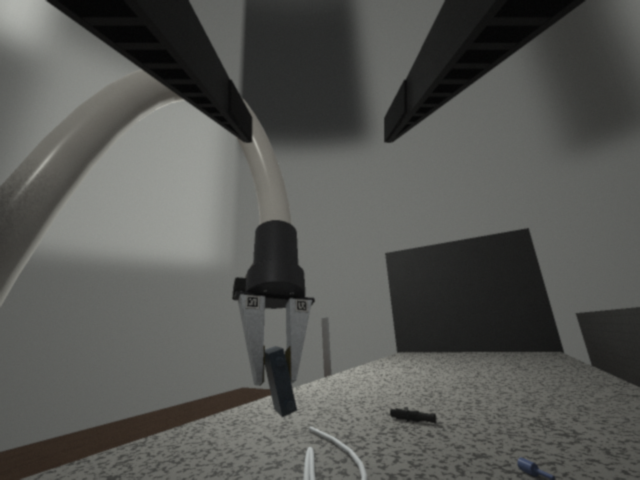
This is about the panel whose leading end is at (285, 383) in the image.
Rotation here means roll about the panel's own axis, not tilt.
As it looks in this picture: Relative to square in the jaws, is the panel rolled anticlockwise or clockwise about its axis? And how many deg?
18.8 degrees anticlockwise
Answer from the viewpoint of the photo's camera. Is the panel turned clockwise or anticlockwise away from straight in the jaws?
Anticlockwise
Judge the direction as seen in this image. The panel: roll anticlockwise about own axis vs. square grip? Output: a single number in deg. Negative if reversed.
+18.8
